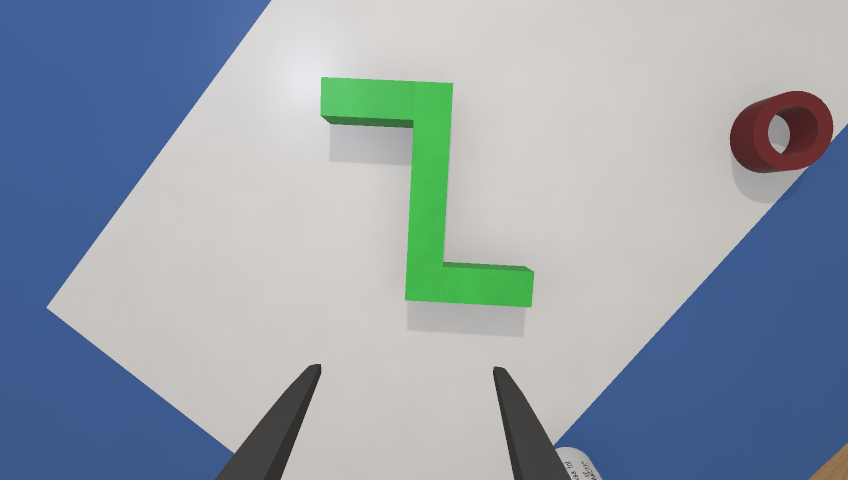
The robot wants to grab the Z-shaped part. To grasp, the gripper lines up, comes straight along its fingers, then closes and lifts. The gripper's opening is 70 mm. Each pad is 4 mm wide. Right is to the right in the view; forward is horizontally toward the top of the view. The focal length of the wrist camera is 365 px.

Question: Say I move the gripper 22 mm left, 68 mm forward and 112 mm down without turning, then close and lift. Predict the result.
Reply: A finger hits the Z-shaped part on the way in.

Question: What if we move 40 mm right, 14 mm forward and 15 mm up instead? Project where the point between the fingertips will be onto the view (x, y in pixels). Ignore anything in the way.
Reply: (515, 351)

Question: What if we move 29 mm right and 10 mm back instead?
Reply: (477, 394)
